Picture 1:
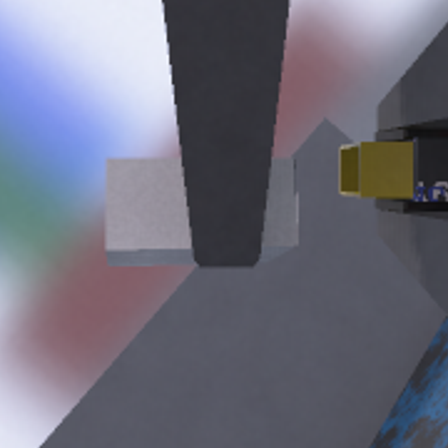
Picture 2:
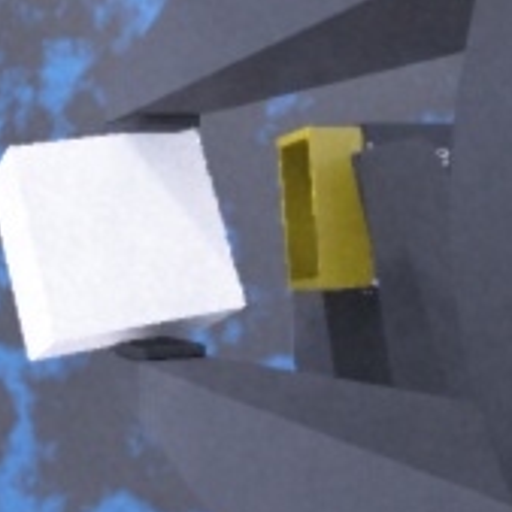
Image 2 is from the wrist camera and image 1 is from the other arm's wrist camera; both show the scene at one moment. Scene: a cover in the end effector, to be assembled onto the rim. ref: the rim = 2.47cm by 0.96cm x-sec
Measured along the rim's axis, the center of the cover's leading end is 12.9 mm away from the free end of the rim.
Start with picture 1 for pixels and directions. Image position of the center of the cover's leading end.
(280,214)
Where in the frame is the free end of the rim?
(349,170)
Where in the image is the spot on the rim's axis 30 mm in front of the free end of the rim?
(186,170)
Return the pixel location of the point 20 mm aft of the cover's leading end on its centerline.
(169,216)
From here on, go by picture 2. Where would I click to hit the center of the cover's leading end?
(202,227)
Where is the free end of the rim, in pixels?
(298,210)
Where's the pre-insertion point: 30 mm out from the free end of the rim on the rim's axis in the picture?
(120,213)
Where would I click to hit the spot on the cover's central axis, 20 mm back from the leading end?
(86,245)
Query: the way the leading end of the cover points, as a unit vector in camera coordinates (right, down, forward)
[0.94, -0.14, 0.30]
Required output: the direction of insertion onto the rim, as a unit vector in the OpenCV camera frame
[0.96, -0.02, 0.29]
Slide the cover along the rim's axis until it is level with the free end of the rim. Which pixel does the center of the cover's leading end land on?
(273,226)
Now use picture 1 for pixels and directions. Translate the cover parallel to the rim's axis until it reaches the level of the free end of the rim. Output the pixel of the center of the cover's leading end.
(350,214)
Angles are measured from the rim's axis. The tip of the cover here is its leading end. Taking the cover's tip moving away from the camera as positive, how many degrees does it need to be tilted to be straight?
-7°
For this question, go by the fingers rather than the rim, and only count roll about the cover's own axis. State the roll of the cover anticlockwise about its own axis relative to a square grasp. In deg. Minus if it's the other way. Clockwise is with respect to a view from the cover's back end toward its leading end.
17
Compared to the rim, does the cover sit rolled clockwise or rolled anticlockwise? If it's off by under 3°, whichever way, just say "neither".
Anticlockwise
